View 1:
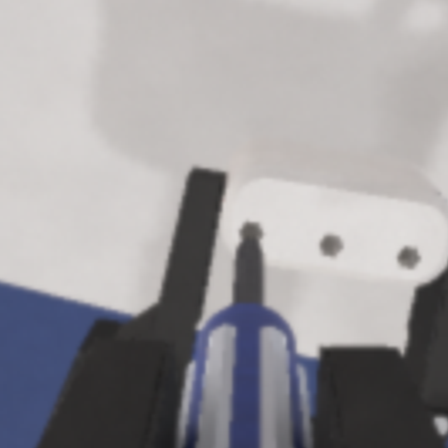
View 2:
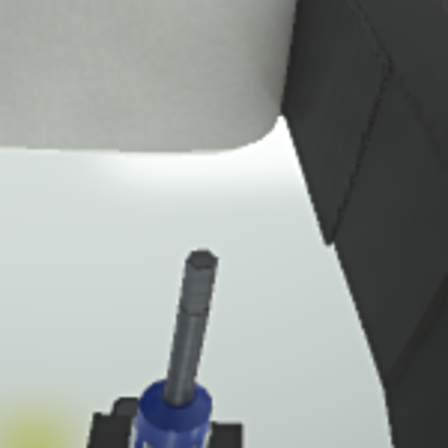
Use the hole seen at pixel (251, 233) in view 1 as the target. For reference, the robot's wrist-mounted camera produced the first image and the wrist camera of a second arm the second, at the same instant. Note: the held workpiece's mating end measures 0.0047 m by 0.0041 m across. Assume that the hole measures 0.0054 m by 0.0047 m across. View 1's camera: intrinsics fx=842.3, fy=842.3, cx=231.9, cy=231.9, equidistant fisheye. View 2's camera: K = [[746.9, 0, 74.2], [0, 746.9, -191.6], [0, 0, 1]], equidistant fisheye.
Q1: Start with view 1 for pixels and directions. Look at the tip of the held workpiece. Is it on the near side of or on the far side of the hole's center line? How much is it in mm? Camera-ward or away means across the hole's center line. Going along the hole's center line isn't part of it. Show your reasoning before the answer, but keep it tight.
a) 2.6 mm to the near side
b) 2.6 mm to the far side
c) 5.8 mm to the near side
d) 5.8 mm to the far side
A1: View 1: tip at [249, 249], hole at [251, 233]
View 2: tip at [202, 258], hole at [223, 131]
Let g be the gap along the axis, d the offset away from view 1's camera, and s the offset to the right in view 1
s ≈ -0.2 mm
In view 1 it looks 2.7 mm out along the axis: 0.31 g + 0.95 d = 2.7
In view 2 it looks 18.7 mm out along the axis: 0.83 g + 0.56 d + 0.05 s = 18.7
Solving: g = 26.4 mm, d = -5.8 mm
So: c
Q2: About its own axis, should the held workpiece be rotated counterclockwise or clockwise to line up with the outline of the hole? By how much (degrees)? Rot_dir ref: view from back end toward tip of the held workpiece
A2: Unclear from this view: probably between 21 deg clockwise and 10 deg counterclockwise. I'd look again from closer, or from another side.
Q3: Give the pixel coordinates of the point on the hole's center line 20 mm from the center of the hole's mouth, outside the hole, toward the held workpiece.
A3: [250, 268]
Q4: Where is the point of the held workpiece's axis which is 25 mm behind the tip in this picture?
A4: [248, 308]
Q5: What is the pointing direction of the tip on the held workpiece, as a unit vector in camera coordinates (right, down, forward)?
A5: [0.03, -0.31, 0.95]
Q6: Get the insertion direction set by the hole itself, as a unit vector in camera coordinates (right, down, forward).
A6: [0.03, -0.31, 0.95]
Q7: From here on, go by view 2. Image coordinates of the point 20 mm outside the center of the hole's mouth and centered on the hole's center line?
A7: [205, 253]
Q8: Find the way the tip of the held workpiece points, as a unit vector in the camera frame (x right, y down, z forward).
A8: [0.02, -0.98, -0.18]
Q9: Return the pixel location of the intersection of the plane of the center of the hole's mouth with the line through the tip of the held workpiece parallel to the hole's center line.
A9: [224, 106]
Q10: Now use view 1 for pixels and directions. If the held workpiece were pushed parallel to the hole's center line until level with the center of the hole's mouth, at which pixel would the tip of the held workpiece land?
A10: [250, 205]
